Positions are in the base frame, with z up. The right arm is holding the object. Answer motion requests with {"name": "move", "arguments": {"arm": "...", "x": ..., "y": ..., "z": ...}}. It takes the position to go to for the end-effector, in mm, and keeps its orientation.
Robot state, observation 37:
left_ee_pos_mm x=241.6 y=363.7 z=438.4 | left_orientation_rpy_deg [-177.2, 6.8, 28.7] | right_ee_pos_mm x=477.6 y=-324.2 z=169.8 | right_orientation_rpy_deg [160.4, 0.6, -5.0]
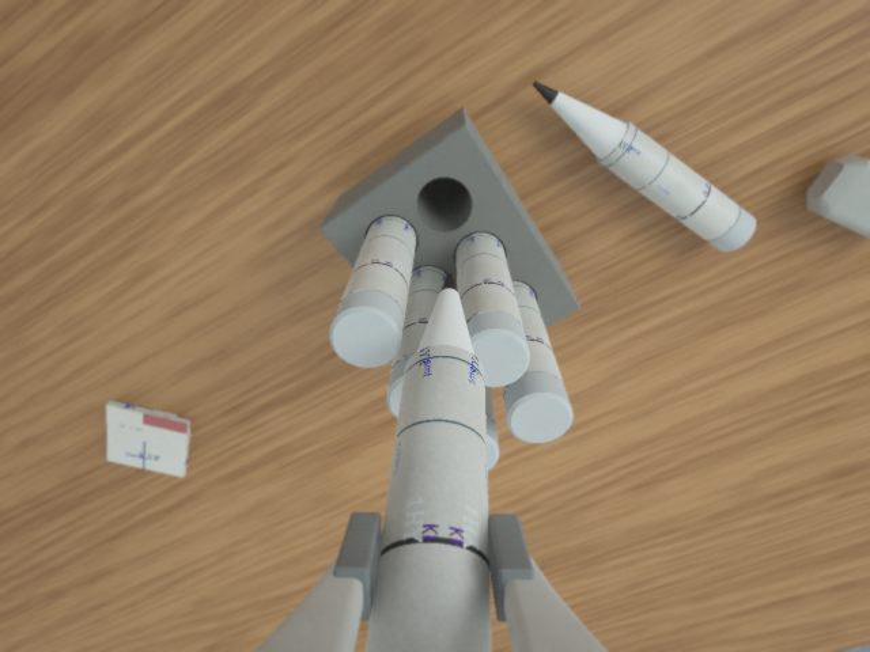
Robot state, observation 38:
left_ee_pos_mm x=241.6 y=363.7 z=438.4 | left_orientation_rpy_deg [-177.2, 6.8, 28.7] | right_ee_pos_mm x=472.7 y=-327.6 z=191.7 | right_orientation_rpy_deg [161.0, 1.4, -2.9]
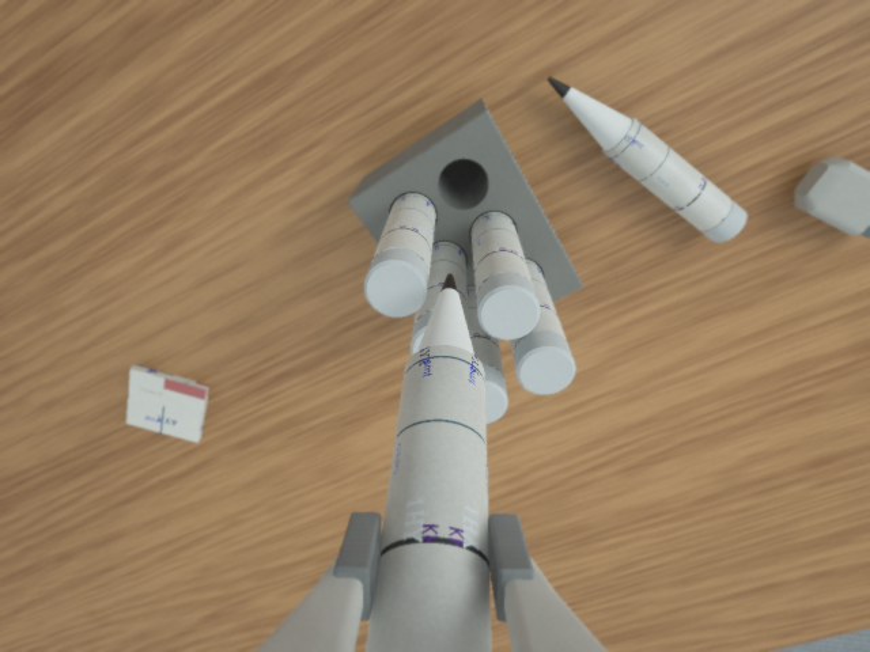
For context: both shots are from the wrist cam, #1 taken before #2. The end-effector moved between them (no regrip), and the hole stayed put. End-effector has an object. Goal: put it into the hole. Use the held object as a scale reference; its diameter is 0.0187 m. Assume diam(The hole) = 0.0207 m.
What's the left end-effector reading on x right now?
241.6
